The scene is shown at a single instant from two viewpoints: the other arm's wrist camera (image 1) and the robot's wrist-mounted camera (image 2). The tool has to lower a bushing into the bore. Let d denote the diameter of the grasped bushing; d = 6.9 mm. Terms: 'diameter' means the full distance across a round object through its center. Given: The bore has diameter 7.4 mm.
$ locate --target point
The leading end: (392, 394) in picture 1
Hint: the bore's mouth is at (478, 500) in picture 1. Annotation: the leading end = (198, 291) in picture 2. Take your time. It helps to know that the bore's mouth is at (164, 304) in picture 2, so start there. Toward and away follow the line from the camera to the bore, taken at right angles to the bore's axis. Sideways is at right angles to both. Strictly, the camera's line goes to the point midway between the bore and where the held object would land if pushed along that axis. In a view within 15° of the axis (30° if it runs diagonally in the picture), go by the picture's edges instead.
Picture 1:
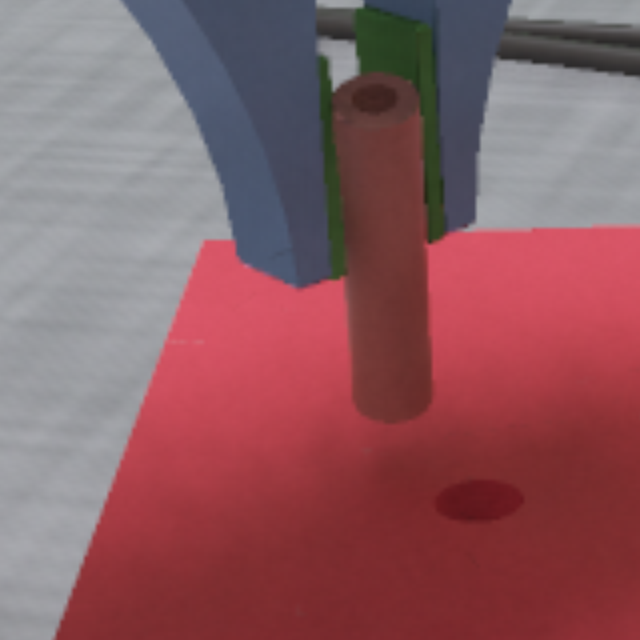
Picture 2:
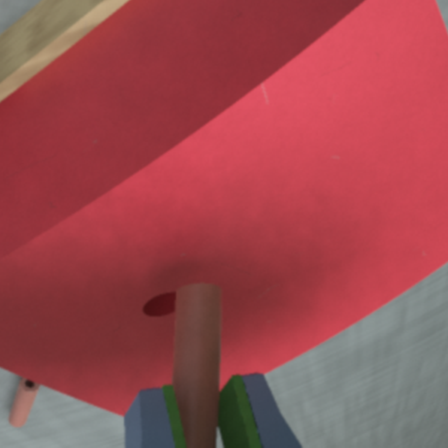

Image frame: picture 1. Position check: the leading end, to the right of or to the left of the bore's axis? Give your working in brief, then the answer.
Leading end at (392, 394), bore at (478, 500)
Gap along the axis ≈ 5.5 mm
Pushed straight in, it lands at (397, 452)
Its miss has a component of 77.8 px to the left
Scale that way ≈ 12.01 px/mm
Offset = 77.8 / 12.01 = 6.5 mm
Final answer: Left
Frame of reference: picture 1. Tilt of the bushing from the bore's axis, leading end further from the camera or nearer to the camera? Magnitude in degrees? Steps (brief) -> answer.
If it were straight, the bushing would be seen about 65° from end-on
It's seen about 45° from end-on
Its tail end leans 65 - 45 = 20° nearer to the camera, so its leading end points further from the camera
Final answer: Further, 20 deg
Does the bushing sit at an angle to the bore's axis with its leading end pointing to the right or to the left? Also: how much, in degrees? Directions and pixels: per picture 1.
Left, 1 deg
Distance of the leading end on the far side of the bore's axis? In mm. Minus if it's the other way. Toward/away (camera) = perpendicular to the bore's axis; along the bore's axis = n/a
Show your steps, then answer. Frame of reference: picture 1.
Picture 1: leading end at (392, 394), bore at (478, 500)
Picture 2: leading end at (198, 291), bore at (164, 304)
Let g be the gap along the axis, d the offset away from picture 1's camera, and s the offset to the right in picture 1
s ≈ -6.5 mm
In picture 1 it looks 9.4 mm out along the axis: 0.88 g + 0.47 d + 0.01 s = 9.4
In picture 2 it looks 5.5 mm across the axis (right is positive): 0.88 d + 0.47 s = 5.5
Solving: g = 5.6 mm, d = 9.7 mm
Final answer: 9.7
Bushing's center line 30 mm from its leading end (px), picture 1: (375, 113)
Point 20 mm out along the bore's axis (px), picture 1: (464, 275)
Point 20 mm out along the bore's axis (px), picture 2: (191, 412)
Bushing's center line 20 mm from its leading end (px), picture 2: (193, 424)
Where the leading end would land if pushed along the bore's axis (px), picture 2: (189, 262)
